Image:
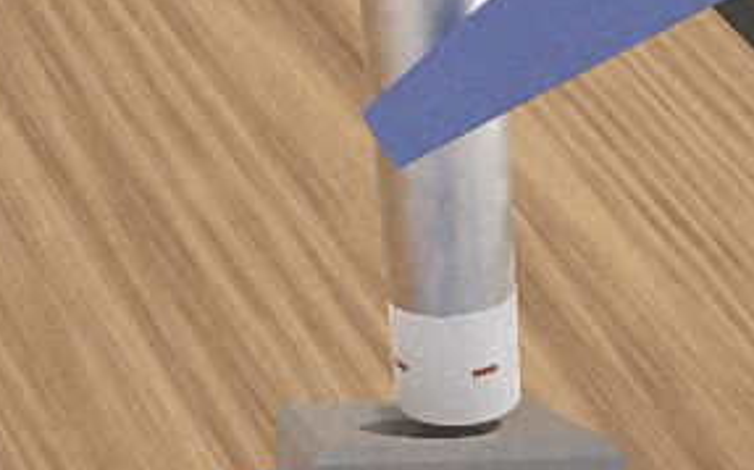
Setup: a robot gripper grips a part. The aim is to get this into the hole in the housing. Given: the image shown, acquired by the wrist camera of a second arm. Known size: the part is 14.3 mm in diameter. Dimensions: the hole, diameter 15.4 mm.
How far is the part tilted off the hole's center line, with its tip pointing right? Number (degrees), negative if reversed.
5

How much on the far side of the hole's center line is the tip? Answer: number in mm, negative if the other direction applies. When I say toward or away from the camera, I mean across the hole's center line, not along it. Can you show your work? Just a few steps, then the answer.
Tip at [458, 398], hole at [422, 421]
Gap along the axis ≈ 2.1 mm
Pushed straight in, it lands at [457, 416]
Its miss has a component of 6.3 px to the far side
Scale that way ≈ 1.75 px/mm
Offset = 6.3 / 1.75 = 3.6 mm
=> 3.6

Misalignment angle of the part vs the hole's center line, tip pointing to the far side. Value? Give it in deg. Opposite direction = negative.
17

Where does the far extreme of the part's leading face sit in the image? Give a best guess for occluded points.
[456, 371]

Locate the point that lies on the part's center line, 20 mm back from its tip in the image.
[447, 241]

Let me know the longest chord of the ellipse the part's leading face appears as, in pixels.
122

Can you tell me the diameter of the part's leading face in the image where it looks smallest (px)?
57
